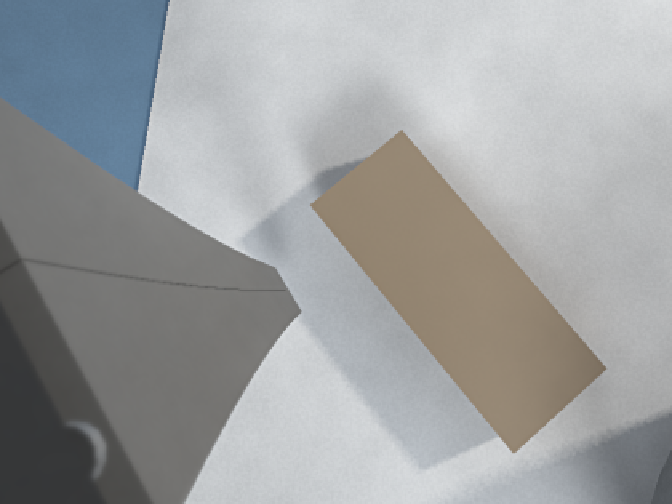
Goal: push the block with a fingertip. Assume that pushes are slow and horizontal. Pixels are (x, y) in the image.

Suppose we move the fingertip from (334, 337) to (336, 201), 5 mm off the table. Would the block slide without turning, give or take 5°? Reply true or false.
false
